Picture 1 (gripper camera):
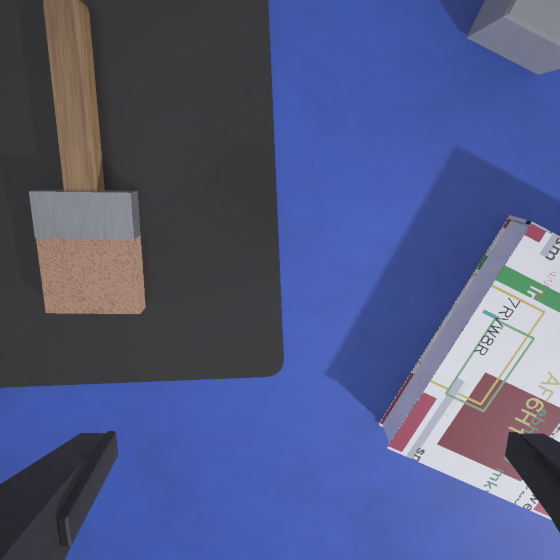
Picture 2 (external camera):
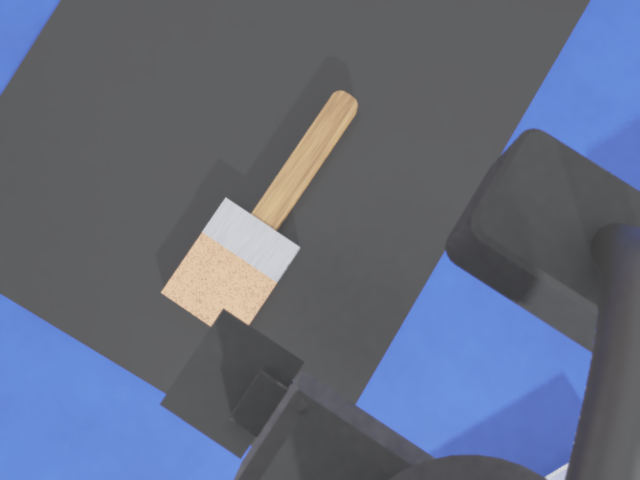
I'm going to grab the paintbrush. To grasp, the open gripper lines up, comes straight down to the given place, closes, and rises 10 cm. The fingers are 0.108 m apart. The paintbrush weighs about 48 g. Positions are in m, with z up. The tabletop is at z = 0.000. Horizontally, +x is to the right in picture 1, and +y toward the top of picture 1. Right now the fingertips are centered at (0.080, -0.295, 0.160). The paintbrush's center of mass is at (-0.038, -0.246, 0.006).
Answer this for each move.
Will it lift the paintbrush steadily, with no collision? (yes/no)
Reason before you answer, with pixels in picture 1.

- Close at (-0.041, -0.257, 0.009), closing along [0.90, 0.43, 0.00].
Open fingertips: (1, 262) and (164, 181)
Their height above the table: 0.009 m
Way in: clear.
The fingers overlap it by 0.004 m from their tips.
Width at the pads: 0.064 m
Once gripped, the pads press on it about 15° from head-on.
Weight: about 48 g
Center of mass: (85, 201), 0.013 m horizontally from the middle of where it's gripped
The pads can hold that.
Answer: yes
